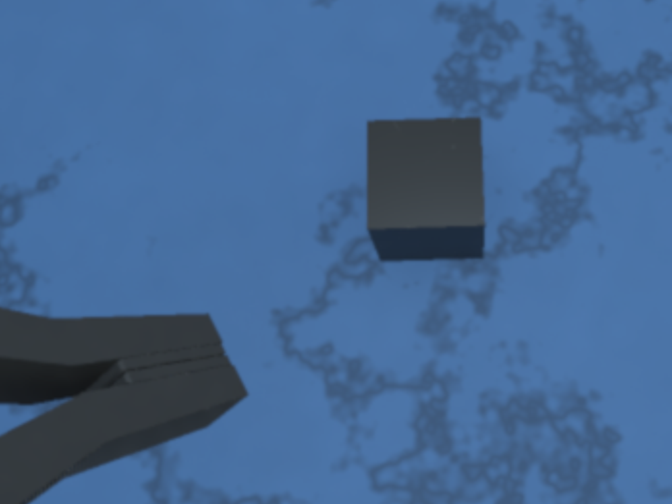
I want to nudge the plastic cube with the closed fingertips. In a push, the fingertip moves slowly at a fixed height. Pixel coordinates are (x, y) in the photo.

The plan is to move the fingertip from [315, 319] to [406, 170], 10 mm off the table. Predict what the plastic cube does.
It slides, and turns clockwise by about 30° (seen from above).
